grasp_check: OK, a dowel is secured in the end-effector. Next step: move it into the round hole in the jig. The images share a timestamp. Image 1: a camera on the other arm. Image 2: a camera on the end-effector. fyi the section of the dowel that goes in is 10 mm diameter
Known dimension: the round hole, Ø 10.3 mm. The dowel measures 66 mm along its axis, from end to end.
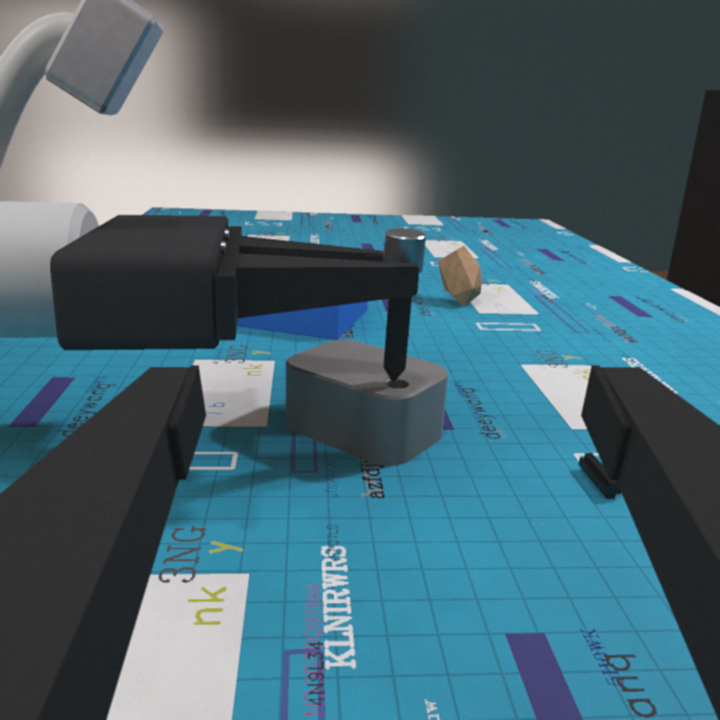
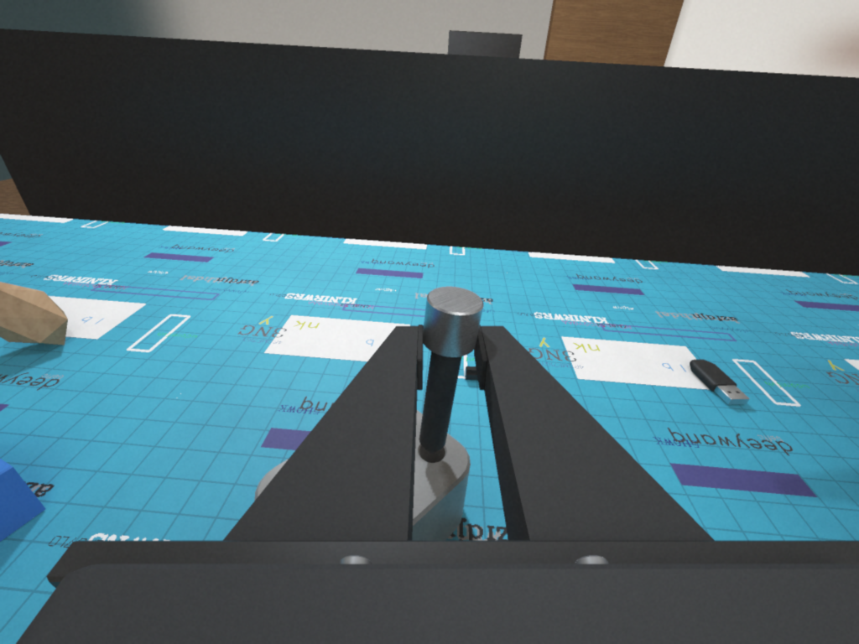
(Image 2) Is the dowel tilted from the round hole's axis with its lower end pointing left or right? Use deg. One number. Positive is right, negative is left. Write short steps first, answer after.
Lower end at [430, 450]
50 mm back along its center line: [448, 343]
If it were straight, that would be at [438, 343]
The difference has a component of 9.2 px right
At about 3.18 px/mm, that's 9.2 / 3.18 = 2.9 mm
Its top leans asin(2.9 / 50) = 3° that way, so its lower end points left
Final answer: -3
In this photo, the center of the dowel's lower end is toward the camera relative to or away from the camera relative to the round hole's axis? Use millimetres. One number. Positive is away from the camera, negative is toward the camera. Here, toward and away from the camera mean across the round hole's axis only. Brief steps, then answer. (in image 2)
Image 2: lower end at [430, 450], round hole at [432, 450]
Image 1: lower end at [393, 379], round hole at [396, 383]
Let g be the gap along the axis, d the offset away from image 2's camera, and s the offset to the right in image 2
s ≈ -0.6 mm
In image 2 it looks -0.1 mm out along the axis: 0.64 g + 0.77 d = -0.1
In image 1 it looks 1.7 mm out along the axis: 0.92 g + 0.06 d - 0.38 s = 1.7
Solving: g = 1.7 mm, d = -1.5 mm
Final answer: -1.5
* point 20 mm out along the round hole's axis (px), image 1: [399, 341]
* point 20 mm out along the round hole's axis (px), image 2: [435, 413]
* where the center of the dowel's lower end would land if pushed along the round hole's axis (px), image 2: [430, 453]
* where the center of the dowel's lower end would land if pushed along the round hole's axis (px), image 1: [393, 383]
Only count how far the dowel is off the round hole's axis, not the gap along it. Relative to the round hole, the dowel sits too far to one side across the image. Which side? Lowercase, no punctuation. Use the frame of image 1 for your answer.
left
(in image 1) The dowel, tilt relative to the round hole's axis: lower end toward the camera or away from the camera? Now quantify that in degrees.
3° away
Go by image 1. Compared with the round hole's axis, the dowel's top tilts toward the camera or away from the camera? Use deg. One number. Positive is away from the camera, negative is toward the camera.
-3
